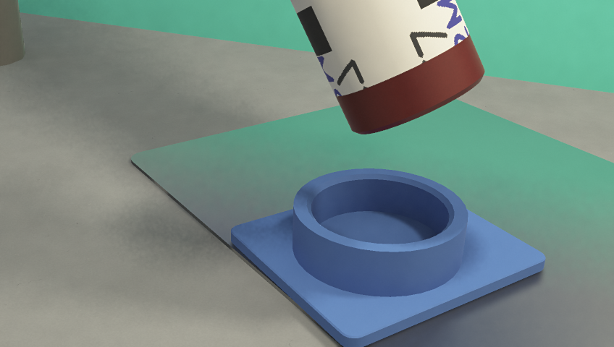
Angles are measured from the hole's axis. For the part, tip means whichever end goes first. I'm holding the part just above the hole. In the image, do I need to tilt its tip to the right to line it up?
No

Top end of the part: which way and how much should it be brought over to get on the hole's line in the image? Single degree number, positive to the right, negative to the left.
29°

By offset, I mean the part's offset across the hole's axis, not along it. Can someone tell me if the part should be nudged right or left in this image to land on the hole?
It should be nudged left.

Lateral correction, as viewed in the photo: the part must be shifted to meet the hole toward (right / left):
Left

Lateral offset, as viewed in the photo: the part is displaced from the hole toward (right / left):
Right

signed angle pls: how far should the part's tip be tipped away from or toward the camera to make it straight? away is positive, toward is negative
+10°

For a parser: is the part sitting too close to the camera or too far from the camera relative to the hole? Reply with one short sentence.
It is too close to the camera.

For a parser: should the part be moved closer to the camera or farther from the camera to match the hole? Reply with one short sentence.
It should be moved farther from the camera.

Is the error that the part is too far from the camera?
No
